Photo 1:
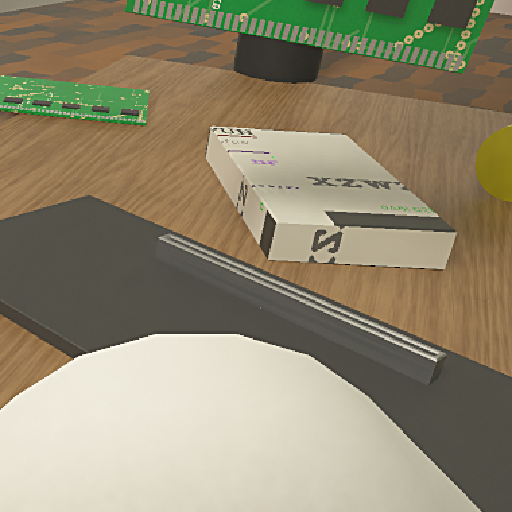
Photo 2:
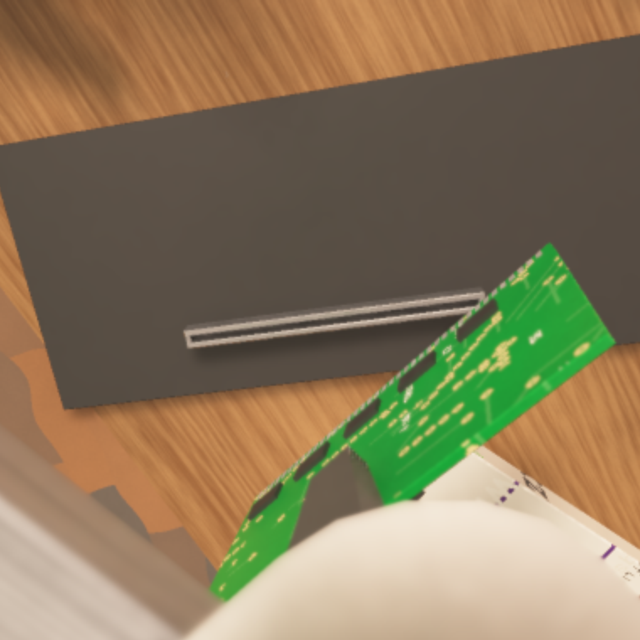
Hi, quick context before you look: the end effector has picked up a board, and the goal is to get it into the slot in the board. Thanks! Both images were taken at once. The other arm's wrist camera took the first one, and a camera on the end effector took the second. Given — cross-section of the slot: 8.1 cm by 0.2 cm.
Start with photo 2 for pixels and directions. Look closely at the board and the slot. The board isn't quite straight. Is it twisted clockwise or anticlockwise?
anticlockwise

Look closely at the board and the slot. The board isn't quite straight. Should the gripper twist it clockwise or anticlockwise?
clockwise

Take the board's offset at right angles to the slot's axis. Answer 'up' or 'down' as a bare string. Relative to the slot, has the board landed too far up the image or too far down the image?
up

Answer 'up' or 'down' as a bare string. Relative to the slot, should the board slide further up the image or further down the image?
down

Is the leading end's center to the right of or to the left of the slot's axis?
right
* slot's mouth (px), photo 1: (286, 288)
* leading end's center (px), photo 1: (290, 41)
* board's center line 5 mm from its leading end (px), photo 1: (296, 20)
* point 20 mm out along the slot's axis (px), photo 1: (303, 218)
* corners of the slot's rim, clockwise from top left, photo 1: (170, 239), (174, 237), (431, 349), (427, 352)
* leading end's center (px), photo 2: (388, 386)
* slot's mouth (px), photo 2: (330, 321)
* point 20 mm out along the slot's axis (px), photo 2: (328, 341)
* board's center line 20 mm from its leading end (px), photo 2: (379, 422)
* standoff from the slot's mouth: 60.6 mm
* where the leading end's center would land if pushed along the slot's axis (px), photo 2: (381, 315)
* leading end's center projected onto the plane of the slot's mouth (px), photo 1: (242, 269)
